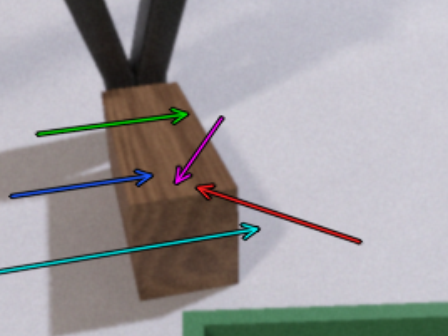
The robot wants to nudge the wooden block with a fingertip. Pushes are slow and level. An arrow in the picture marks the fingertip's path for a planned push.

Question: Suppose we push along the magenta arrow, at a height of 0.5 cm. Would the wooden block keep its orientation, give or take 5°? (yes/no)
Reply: no
